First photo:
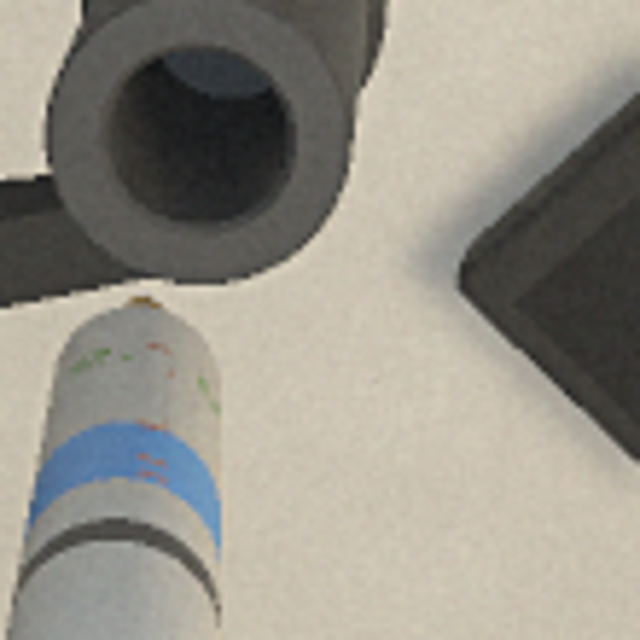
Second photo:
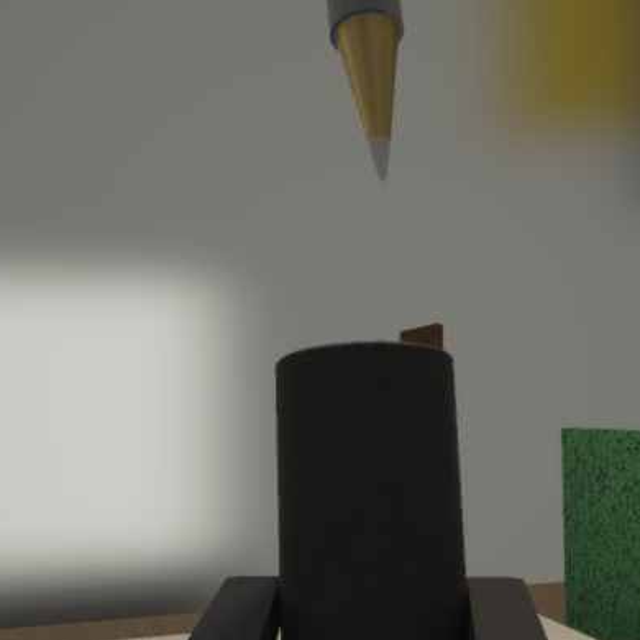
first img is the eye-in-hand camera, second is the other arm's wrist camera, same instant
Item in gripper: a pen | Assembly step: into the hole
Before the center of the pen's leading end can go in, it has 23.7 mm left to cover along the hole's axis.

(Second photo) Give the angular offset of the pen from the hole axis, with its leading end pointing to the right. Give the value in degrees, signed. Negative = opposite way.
3
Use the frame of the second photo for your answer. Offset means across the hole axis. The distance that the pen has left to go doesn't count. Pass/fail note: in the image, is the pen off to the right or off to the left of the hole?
Off to the right
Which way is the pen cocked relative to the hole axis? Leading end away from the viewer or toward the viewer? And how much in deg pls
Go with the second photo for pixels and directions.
toward, 6°
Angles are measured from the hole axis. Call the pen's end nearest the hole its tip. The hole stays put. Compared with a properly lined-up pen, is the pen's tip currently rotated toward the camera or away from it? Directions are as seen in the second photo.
The tip is rotated 6° toward the camera.
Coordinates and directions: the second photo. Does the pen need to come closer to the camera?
No.
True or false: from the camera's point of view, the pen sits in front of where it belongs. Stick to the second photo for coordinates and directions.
True
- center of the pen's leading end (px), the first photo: (144, 298)
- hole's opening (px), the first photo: (196, 140)
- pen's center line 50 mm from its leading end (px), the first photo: (124, 519)
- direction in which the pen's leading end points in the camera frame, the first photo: [0.06, -0.27, 0.96]
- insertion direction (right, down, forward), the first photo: [0.13, -0.35, 0.93]
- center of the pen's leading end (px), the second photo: (383, 180)
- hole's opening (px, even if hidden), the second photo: (364, 361)
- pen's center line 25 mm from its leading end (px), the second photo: (365, 21)
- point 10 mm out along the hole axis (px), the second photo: (361, 288)
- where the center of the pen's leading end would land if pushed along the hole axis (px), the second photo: (391, 355)
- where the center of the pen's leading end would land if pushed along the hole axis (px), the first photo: (173, 196)
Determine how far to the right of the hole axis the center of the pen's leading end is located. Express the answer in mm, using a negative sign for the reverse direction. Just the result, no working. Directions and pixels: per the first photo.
-0.5
